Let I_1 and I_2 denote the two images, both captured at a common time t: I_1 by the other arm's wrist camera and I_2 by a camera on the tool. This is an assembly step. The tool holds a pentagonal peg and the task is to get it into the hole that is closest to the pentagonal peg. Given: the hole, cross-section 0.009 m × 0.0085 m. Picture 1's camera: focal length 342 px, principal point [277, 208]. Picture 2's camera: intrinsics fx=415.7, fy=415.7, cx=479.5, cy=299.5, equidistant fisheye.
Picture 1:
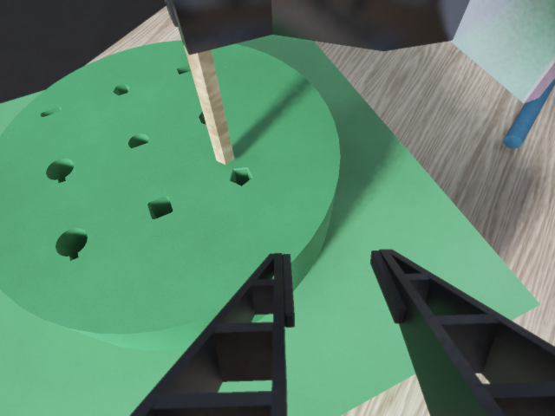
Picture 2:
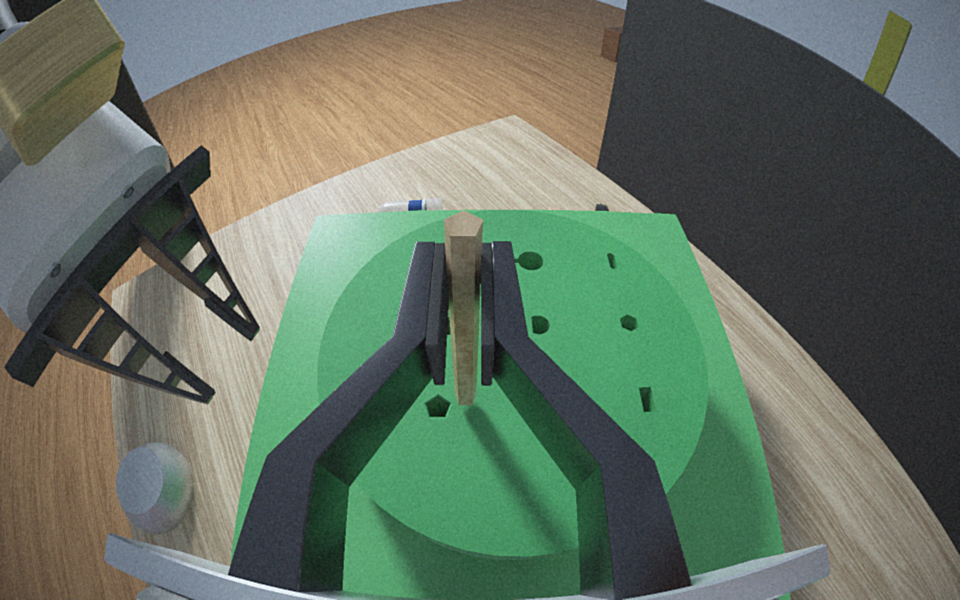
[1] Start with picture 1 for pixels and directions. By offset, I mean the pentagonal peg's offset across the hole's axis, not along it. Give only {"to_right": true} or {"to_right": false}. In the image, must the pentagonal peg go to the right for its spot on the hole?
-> {"to_right": true}
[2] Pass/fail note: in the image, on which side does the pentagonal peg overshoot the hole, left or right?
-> Left
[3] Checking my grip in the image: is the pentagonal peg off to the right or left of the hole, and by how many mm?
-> Left, 4.4 mm
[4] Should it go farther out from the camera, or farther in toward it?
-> Farther in toward the camera, 9.4 mm.
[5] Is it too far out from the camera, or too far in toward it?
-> Too far out from the camera, 9.4 mm.
